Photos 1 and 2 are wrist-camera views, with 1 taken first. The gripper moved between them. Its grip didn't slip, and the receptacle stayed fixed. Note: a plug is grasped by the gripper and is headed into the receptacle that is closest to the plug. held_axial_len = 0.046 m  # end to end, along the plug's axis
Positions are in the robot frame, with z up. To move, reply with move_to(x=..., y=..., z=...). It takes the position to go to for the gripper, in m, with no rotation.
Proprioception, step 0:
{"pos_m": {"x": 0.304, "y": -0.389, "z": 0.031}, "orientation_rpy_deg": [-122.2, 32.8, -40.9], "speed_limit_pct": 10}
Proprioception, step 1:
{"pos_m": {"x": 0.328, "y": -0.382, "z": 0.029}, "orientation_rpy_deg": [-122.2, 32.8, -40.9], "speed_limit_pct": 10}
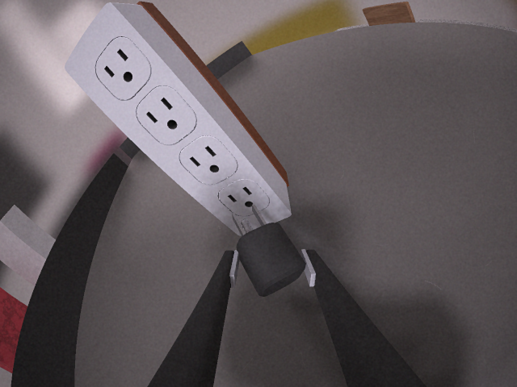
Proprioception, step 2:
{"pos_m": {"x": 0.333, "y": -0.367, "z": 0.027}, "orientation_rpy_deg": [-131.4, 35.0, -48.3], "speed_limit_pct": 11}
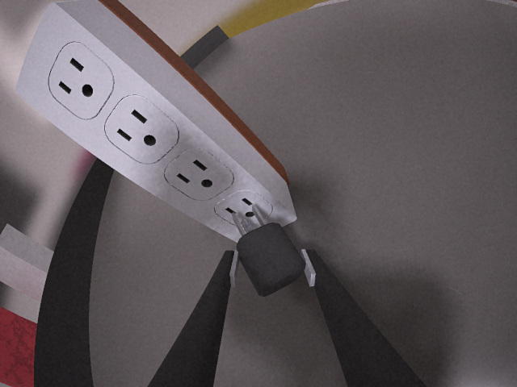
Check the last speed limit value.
11%
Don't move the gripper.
move_to(x=0.333, y=-0.367, z=0.027)
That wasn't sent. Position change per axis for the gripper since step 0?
{"x": 0.029, "y": 0.022, "z": -0.004}
